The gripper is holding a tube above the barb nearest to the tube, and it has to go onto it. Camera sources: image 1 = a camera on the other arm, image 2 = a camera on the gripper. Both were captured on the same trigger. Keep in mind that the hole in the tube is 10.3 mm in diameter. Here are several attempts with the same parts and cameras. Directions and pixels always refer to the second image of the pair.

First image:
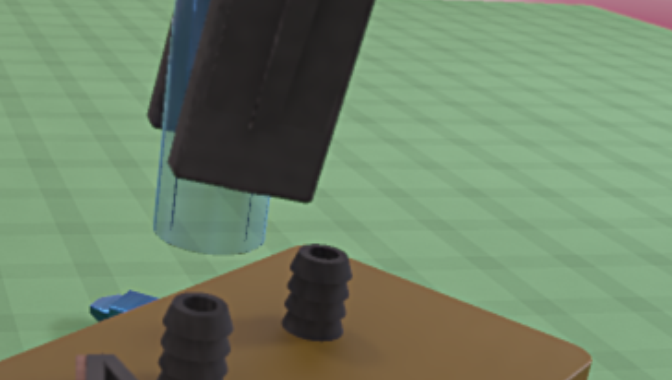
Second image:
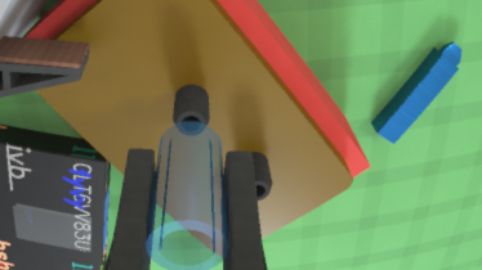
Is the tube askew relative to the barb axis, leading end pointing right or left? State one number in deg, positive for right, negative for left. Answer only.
0
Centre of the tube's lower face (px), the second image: (190, 146)
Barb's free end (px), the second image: (191, 123)

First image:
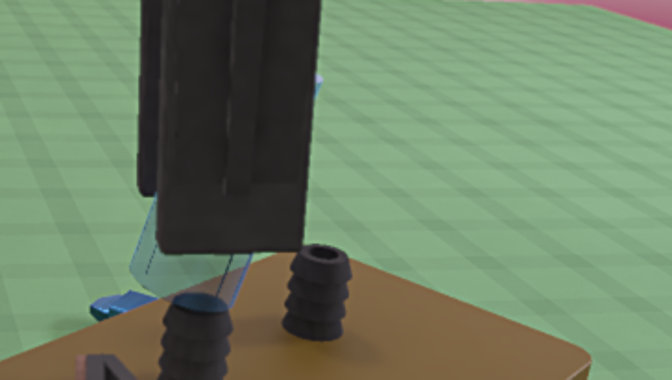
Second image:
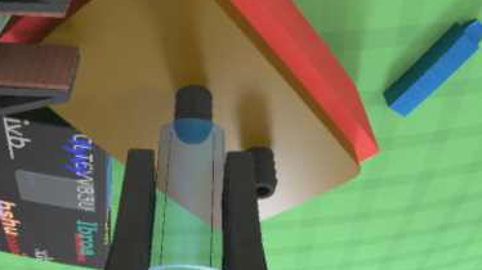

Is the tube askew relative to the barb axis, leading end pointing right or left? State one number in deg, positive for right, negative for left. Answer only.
+1
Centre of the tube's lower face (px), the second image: (192, 134)
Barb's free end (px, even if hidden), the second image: (192, 134)
